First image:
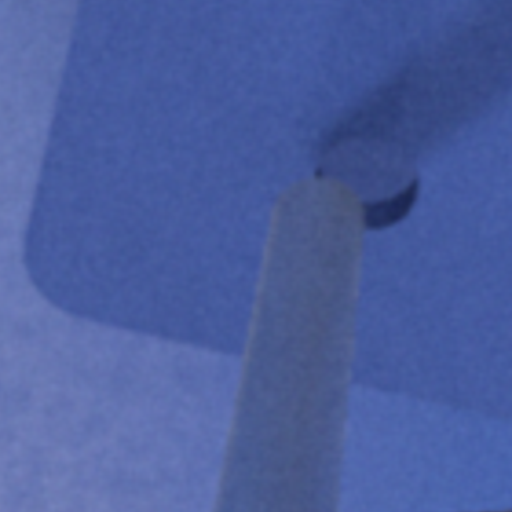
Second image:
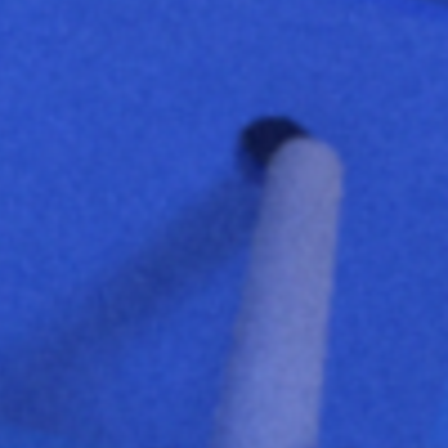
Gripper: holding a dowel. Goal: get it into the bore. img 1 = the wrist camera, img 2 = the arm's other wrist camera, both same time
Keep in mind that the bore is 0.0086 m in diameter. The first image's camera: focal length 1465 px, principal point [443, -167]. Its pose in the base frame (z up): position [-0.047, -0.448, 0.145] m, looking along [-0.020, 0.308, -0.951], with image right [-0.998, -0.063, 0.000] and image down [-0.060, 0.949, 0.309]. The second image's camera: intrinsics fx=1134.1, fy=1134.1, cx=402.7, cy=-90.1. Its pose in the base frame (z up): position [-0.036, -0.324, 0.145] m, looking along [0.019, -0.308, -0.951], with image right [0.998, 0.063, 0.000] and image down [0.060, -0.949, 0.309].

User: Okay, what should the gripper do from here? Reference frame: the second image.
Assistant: Move the dowel 3 mm left and 1 mm away from the camera. Then guide it straight in.

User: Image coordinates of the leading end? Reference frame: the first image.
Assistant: [318, 217]

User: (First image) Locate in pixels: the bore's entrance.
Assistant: [366, 184]

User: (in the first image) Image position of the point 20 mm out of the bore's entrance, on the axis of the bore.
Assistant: [351, 343]

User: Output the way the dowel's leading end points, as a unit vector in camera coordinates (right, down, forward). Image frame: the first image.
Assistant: [0.00, -0.31, 0.95]

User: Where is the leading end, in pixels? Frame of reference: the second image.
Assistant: [305, 171]

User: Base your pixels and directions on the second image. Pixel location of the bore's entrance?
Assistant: [274, 152]

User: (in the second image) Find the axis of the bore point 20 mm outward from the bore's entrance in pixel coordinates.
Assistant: [250, 271]

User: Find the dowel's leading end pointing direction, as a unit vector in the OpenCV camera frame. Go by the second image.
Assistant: [0.00, -0.31, 0.95]

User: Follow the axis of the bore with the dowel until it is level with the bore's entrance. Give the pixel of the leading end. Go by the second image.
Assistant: [309, 150]

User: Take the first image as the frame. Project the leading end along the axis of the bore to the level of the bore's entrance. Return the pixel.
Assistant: [322, 188]
